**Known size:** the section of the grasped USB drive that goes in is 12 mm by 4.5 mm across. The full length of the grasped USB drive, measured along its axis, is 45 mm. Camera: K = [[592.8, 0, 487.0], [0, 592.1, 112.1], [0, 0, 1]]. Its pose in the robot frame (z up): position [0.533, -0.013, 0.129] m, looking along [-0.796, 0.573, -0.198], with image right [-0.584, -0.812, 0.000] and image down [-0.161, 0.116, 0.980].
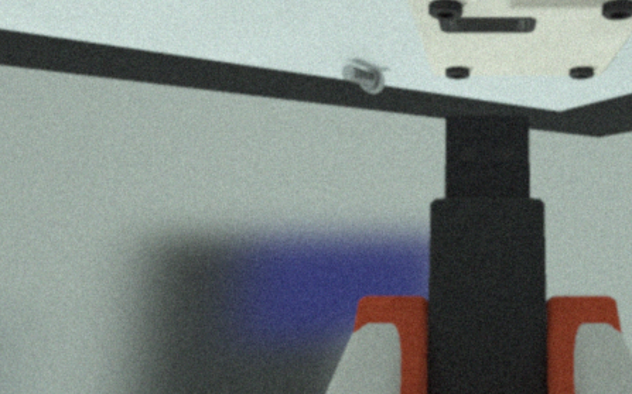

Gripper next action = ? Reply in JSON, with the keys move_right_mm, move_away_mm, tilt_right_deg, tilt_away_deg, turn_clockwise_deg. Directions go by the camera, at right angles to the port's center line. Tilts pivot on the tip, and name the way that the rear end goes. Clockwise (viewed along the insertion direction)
{"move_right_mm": 0.0, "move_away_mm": 0.0, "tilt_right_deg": 0, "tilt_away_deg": 0, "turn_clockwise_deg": 0}

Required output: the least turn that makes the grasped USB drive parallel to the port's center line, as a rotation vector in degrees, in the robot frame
[0, 0, 0]

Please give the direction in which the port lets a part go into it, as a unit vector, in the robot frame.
[0.00, 0.00, -1.00]

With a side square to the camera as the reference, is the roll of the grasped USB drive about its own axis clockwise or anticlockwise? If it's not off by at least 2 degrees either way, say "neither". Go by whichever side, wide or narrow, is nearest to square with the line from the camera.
neither

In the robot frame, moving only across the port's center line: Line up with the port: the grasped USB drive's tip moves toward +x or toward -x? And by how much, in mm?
0.0 mm

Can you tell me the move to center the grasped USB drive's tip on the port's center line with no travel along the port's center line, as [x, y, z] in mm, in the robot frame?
[0.0, 0.0, 0.0]
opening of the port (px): (487, 25)
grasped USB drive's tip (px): (487, 117)
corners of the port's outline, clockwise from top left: (445, 19), (529, 19), (527, 30), (447, 30)
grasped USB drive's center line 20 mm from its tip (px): (487, 257)
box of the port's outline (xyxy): [445, 19, 529, 30]
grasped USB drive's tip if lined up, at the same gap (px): (487, 117)
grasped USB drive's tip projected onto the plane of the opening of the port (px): (487, 25)
